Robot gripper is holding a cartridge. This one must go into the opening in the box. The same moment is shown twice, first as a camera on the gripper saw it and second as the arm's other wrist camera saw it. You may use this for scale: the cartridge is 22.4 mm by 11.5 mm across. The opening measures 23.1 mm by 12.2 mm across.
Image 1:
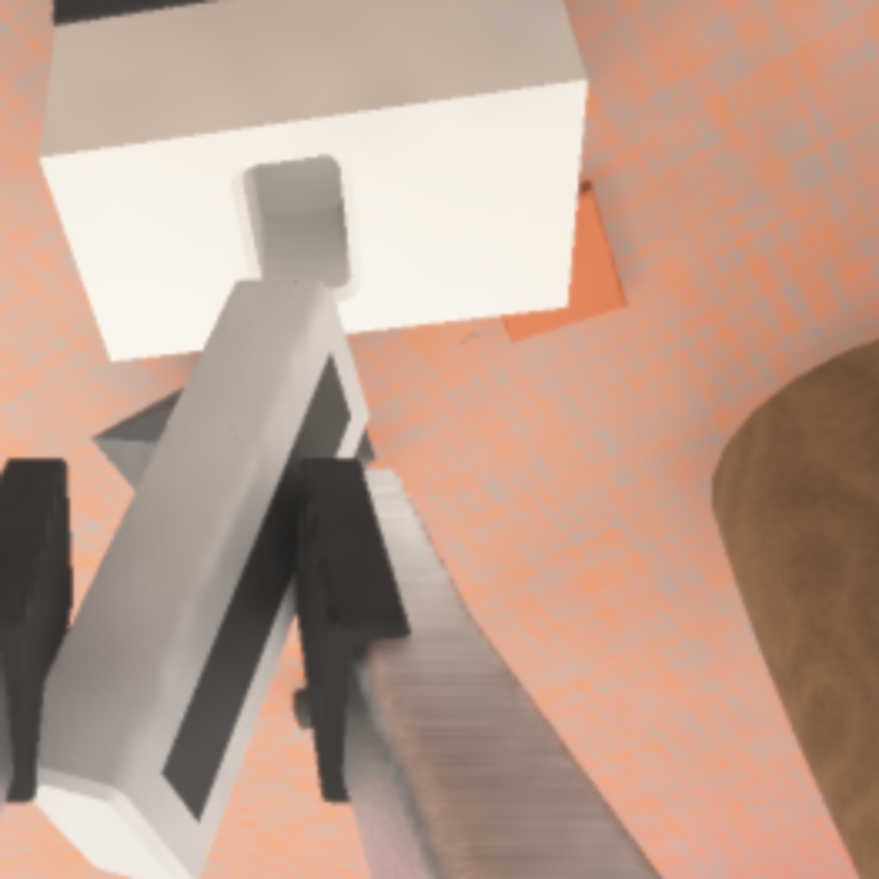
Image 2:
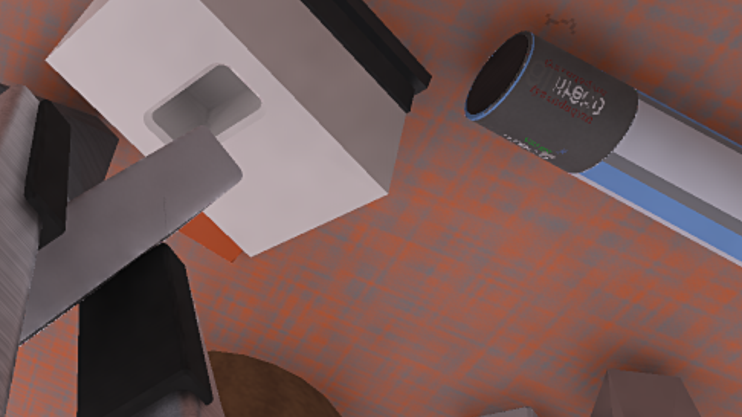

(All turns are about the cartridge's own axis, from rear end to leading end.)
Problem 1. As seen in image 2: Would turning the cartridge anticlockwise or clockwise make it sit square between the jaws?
clockwise

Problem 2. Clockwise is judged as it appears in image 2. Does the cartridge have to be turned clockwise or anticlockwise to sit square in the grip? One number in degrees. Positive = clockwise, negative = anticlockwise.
+18
